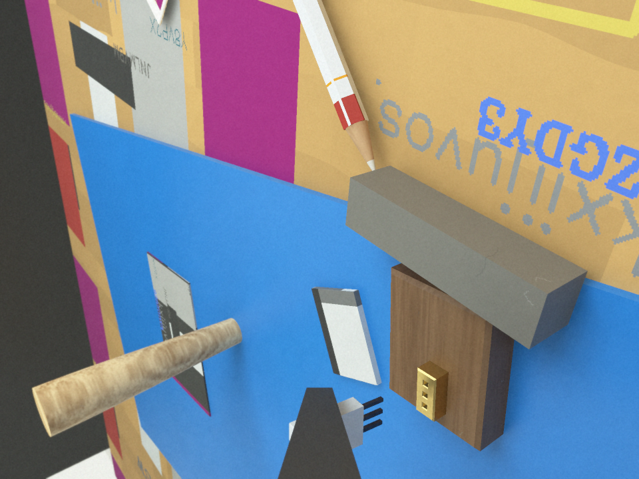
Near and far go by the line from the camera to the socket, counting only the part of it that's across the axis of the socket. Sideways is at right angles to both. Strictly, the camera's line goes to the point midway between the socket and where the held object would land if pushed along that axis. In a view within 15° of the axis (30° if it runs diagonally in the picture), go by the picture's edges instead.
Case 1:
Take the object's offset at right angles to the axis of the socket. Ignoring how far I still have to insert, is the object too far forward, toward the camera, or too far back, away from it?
It's too far back.

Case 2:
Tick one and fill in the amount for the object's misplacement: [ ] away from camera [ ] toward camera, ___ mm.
Away from camera, 8 mm

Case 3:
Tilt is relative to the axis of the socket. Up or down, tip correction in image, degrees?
Up 6°
